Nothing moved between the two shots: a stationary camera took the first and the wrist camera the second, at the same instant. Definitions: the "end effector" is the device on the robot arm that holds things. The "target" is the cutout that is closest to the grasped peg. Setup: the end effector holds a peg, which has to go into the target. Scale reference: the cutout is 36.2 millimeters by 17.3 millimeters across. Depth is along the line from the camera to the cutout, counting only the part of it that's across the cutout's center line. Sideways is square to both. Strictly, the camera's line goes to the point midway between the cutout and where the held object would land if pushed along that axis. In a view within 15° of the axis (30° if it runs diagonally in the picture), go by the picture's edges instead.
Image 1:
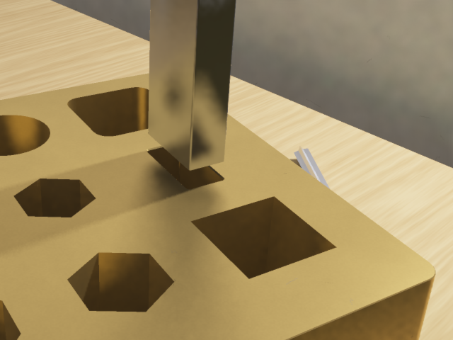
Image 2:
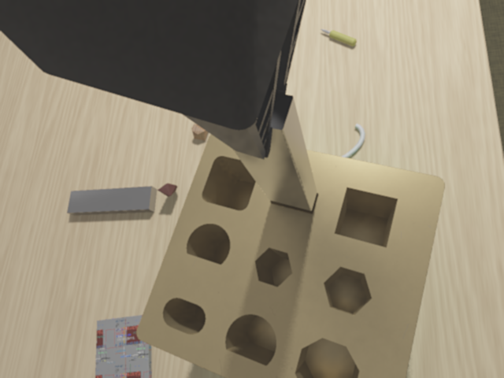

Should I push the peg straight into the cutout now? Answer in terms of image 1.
Yes. It's lined up and straight, so push it straight in.
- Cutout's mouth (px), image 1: (184, 164)
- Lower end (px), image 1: (185, 146)
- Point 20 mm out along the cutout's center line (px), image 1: (186, 122)
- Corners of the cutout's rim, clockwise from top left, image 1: (146, 150), (180, 141), (224, 179), (188, 189)
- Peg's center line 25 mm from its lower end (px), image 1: (187, 92)
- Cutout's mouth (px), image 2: (293, 198)
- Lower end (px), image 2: (292, 195)
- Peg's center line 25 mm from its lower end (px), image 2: (287, 185)
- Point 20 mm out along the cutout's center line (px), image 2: (290, 191)
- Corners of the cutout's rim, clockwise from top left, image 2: (276, 183), (318, 193), (312, 213), (270, 202)
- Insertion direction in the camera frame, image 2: [0.24, 0.30, 0.92]
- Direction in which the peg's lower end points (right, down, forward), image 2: [0.24, 0.30, 0.92]
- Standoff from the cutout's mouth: 8.4 mm
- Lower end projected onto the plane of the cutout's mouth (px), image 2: (293, 198)
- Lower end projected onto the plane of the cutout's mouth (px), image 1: (184, 164)
